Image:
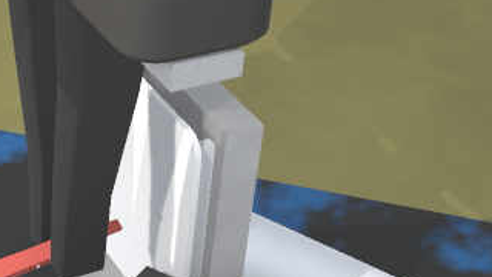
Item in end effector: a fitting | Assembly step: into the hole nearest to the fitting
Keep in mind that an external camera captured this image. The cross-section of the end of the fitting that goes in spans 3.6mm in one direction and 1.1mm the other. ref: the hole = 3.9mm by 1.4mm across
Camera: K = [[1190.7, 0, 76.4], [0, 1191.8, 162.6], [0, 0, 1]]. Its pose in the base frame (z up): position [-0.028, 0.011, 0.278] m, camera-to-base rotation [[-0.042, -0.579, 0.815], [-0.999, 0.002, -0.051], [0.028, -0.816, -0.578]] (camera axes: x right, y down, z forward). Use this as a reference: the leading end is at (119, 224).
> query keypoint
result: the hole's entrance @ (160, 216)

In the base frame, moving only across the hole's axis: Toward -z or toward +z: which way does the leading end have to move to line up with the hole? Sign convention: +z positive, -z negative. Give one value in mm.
1.0
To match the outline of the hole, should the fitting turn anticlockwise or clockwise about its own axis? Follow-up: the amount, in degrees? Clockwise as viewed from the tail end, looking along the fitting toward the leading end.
Can't tell exactly from this view: probably between 15 deg anticlockwise and 67 deg anticlockwise. I'd look again from closer, or from another side.
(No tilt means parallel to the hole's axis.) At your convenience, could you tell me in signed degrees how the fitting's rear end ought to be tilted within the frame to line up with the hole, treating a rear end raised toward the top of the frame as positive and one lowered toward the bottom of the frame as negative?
+6°
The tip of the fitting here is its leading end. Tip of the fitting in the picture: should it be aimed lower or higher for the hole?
lower
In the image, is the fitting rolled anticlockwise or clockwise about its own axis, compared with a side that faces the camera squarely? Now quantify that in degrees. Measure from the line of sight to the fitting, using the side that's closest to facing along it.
Can't tell exactly from this view: somewhere between 1 deg anticlockwise and 54 deg anticlockwise. I'd look again from closer, or from another side.
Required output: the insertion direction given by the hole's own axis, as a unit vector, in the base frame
[0.38, -0.93, 0.00]
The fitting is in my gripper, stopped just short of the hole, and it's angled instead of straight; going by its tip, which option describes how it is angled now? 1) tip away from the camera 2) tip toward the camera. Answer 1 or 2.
2
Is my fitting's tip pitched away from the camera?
No.
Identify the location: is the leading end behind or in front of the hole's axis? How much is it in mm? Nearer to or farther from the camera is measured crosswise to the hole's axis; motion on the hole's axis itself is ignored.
2.5 mm behind
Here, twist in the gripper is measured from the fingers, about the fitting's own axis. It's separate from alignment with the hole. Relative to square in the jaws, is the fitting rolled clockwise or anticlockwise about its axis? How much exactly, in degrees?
Hard to tell from this view: somewhere between 58 deg clockwise and 6 deg clockwise. I'd look again from closer, or from another side.
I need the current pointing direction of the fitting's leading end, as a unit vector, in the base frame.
[0.41, -0.91, 0.11]
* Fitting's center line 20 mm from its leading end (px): (51, 251)
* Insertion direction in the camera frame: [0.91, -0.22, 0.36]
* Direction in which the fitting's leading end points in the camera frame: [0.89, -0.33, 0.31]
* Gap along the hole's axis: 10.8 mm
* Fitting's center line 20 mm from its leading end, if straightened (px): (50, 242)
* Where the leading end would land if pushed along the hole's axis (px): (155, 214)
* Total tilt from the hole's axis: 7 deg
